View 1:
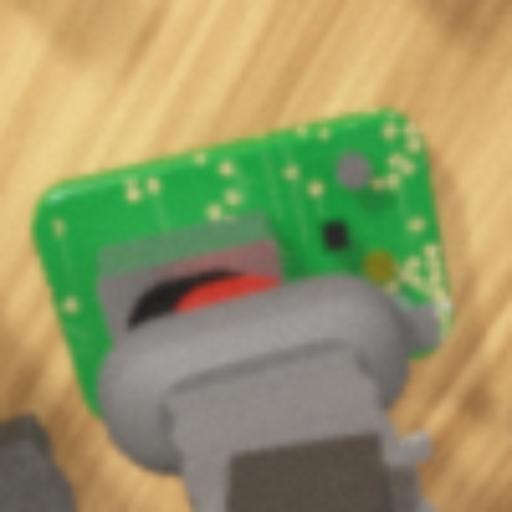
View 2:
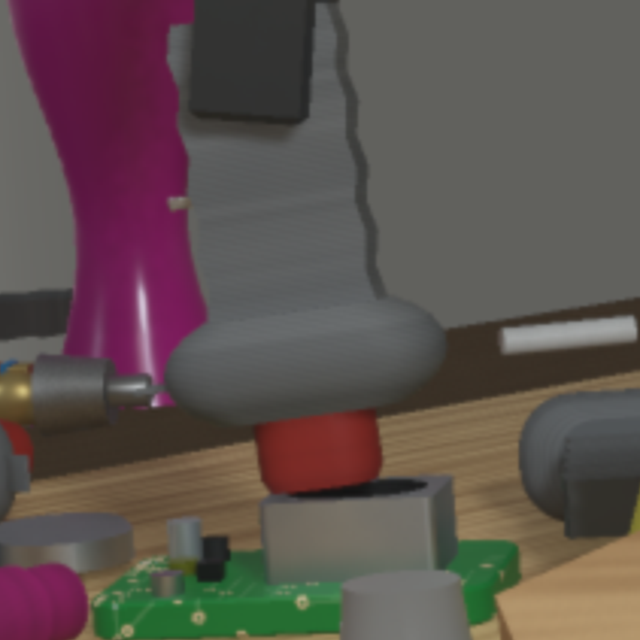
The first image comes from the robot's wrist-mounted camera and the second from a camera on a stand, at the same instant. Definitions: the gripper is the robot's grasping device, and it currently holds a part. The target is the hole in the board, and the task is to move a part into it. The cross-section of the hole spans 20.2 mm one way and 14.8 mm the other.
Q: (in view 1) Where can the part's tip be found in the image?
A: (232, 315)
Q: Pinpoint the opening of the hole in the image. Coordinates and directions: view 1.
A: (201, 323)
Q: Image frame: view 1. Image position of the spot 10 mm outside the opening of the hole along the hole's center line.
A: (205, 354)
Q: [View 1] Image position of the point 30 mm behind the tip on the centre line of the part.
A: (274, 424)
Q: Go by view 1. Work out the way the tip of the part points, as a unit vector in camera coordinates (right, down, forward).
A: [-0.21, -0.52, 0.83]
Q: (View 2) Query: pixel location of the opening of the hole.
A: (357, 489)
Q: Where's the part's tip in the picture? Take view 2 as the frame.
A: (324, 484)
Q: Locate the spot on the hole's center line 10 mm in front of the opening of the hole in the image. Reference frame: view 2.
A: (351, 419)
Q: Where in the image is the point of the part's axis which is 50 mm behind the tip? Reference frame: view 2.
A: (271, 135)
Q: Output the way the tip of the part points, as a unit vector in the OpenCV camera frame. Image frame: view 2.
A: [0.15, 0.99, 0.04]
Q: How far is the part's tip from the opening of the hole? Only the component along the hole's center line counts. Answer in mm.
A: 0.9 mm
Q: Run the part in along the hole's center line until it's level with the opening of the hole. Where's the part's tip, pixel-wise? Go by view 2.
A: (324, 491)
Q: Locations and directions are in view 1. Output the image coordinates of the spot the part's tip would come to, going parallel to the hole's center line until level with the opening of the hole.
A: (232, 313)
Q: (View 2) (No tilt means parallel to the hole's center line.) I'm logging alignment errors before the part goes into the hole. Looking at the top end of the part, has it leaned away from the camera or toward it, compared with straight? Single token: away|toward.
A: away
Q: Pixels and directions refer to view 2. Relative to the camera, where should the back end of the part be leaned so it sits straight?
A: Toward the camera
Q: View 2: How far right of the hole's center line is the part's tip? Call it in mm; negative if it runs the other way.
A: -4.5
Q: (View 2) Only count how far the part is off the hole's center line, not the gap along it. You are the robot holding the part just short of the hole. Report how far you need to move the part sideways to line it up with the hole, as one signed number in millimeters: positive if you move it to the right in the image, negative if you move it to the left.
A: +4.5 mm
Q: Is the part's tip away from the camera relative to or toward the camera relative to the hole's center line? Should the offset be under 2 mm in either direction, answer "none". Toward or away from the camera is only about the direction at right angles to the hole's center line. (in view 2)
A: none
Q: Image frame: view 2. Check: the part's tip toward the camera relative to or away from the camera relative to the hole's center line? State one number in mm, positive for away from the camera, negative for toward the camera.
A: +0.5
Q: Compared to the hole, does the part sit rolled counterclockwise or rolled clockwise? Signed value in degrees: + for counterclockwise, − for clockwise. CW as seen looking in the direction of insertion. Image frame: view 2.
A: 0
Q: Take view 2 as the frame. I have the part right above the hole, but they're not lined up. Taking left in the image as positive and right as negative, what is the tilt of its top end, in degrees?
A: 4°
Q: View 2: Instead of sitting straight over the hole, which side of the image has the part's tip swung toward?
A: Right
